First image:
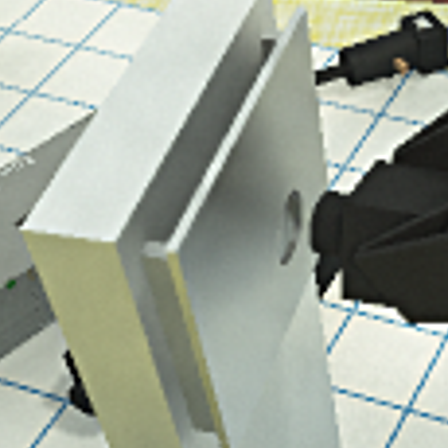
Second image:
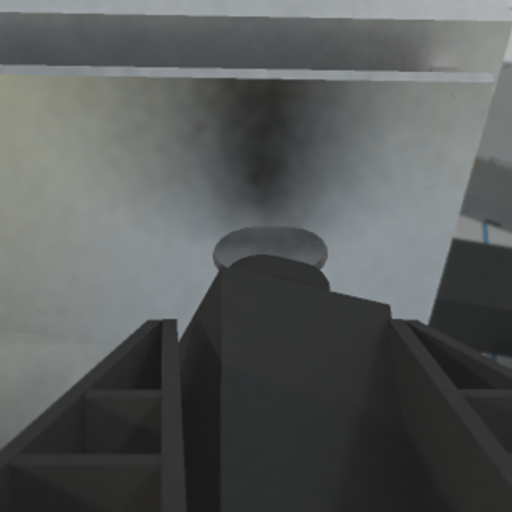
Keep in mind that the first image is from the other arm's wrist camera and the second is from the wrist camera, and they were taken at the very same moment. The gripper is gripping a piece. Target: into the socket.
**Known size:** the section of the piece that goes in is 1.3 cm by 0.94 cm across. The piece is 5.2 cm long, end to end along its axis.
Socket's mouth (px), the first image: [289, 227]
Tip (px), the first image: [320, 221]
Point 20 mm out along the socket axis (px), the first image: [400, 242]
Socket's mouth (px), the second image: [270, 256]
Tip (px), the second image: [275, 281]
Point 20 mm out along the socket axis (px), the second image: [280, 394]
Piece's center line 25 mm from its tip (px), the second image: [283, 477]
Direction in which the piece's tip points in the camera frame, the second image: [0.02, -0.70, 0.72]
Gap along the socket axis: 6 mm
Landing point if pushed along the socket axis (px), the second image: [272, 244]
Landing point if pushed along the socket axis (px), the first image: [288, 217]

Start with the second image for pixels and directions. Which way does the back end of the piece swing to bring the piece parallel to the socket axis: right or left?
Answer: Right

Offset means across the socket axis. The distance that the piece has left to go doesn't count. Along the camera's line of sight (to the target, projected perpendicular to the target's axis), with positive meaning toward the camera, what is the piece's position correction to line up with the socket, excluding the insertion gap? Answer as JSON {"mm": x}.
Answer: {"mm": -2}

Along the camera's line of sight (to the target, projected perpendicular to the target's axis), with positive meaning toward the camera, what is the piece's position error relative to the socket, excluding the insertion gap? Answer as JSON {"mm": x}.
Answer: {"mm": 2}

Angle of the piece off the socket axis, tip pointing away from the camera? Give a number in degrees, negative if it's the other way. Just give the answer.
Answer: -1.2

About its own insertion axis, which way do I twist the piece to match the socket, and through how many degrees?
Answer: Counterclockwise, through 17.2 degrees.

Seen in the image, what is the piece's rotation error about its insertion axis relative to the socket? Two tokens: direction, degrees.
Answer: clockwise 17.2

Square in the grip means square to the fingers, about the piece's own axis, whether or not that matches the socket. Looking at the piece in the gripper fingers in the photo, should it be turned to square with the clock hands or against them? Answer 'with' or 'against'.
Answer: against
